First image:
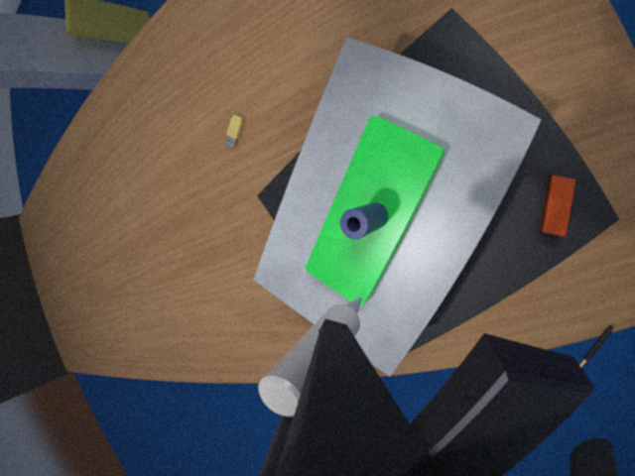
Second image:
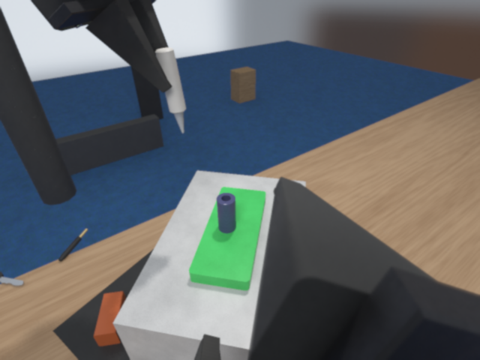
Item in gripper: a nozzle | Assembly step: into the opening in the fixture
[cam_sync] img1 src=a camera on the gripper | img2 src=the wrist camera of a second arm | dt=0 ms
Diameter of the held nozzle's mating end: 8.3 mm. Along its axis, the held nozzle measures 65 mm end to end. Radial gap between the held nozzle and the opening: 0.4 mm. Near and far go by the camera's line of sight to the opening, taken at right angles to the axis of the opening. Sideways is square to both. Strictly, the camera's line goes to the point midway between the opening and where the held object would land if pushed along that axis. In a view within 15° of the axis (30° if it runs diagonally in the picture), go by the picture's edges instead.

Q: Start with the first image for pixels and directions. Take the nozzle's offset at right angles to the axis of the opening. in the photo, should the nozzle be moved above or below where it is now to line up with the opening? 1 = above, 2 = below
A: 1
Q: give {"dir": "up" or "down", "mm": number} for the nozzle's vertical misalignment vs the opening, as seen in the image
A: {"dir": "down", "mm": 32}
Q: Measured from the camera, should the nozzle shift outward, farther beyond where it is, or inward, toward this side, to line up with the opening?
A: Outward
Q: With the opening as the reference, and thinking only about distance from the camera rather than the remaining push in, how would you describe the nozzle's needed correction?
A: Further from the camera
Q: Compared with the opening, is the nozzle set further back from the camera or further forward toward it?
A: Further forward
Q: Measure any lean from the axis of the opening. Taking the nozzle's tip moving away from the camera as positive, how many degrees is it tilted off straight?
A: 2°
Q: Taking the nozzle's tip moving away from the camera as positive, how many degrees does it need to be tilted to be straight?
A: -2°
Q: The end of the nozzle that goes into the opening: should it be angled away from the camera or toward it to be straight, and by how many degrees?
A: Toward the camera, 2°
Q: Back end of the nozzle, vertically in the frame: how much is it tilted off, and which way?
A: 5°, down
